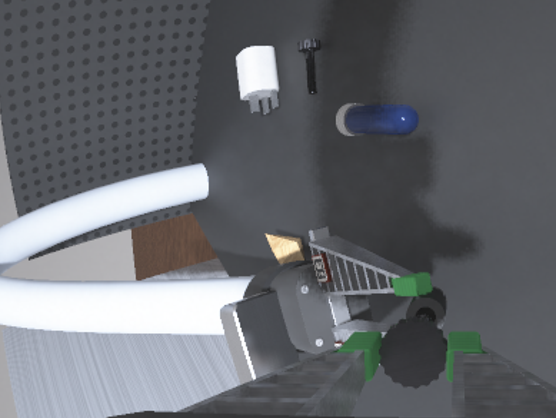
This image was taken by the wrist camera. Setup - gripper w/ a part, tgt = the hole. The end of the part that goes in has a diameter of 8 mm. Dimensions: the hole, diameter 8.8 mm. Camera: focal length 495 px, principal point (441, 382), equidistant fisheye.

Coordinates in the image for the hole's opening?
(425, 316)

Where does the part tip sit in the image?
(423, 324)

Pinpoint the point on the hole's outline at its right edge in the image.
(435, 316)

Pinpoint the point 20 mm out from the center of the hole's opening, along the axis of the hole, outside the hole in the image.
(422, 327)

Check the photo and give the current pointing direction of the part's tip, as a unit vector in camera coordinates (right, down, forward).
[0.02, -0.29, 0.96]

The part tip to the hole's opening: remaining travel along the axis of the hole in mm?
Can't tell exactly from nearly end-on: roughly 15 to 37 mm. A side view would help.

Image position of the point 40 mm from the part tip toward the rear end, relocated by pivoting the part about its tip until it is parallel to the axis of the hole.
(413, 355)

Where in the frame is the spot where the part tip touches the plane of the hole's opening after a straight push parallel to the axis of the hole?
(428, 308)

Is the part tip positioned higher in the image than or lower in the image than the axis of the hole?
Higher

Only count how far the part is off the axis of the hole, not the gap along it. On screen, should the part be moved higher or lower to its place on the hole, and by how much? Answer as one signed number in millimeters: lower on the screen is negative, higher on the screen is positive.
-3.5 mm

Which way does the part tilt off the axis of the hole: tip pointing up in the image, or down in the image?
Down

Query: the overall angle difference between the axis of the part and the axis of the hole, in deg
3°
